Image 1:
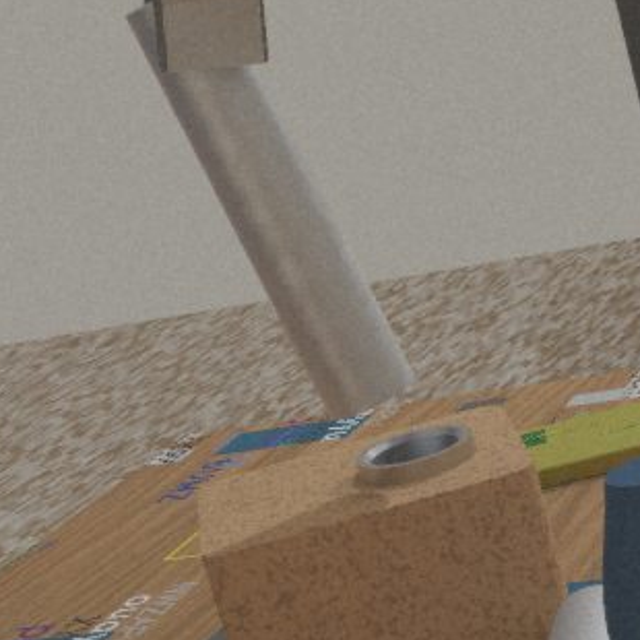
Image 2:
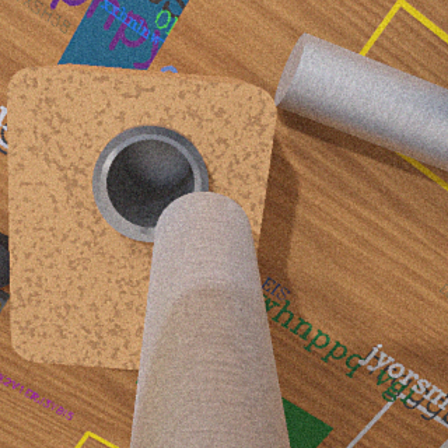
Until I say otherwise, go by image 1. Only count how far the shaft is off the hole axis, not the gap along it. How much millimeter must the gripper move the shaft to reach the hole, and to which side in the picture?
6.8 mm to the right

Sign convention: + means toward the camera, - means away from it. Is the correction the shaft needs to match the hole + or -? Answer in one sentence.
The correction is -.

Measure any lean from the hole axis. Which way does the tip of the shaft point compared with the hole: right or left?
Right

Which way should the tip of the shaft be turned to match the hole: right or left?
Left

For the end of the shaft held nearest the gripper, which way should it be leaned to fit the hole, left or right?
right
